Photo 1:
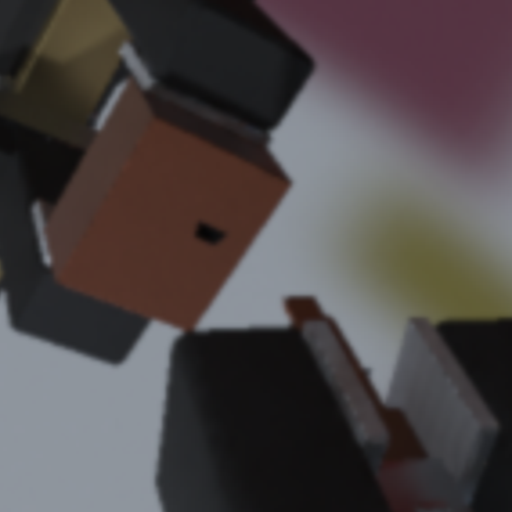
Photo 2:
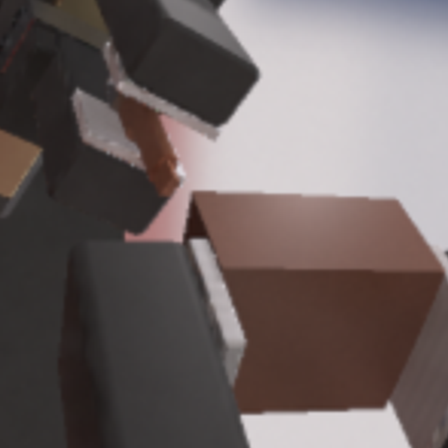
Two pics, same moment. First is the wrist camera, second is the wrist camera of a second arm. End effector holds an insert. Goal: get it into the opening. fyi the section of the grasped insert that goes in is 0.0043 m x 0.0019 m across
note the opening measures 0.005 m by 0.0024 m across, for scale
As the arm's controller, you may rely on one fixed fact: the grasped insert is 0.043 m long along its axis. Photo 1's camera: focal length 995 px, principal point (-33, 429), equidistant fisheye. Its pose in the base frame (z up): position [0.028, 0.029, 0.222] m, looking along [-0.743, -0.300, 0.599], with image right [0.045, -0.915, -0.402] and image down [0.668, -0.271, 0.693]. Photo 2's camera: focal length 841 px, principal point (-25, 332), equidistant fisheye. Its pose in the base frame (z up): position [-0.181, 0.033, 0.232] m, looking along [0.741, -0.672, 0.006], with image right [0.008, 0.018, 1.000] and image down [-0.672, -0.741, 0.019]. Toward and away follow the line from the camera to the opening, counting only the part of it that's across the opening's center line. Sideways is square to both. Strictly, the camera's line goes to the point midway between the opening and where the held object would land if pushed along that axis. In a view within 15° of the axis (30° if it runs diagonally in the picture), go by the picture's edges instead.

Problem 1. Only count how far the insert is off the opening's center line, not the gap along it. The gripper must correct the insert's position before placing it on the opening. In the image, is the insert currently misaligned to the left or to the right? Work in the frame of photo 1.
To the right
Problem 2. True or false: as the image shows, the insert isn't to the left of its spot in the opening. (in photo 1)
True
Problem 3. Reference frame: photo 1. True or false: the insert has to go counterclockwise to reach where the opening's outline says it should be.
False.
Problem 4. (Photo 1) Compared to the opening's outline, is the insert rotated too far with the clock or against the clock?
against
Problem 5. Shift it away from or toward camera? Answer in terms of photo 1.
Away
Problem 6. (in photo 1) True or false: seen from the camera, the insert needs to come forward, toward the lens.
False
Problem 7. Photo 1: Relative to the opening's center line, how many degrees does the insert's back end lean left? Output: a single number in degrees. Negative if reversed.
0
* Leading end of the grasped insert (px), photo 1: (296, 302)
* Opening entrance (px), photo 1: (209, 234)
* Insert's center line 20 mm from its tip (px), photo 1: (353, 405)
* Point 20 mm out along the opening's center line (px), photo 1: (246, 310)
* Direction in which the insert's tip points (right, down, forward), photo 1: [-0.06, -0.64, 0.76]
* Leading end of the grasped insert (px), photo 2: (170, 187)
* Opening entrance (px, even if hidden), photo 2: (258, 294)
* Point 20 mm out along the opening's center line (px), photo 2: (224, 213)
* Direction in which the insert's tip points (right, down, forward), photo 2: [0.02, 0.67, -0.74]
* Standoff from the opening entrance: 27.7 mm
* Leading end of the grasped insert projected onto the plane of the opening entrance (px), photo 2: (209, 295)
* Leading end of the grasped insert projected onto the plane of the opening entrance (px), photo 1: (235, 195)
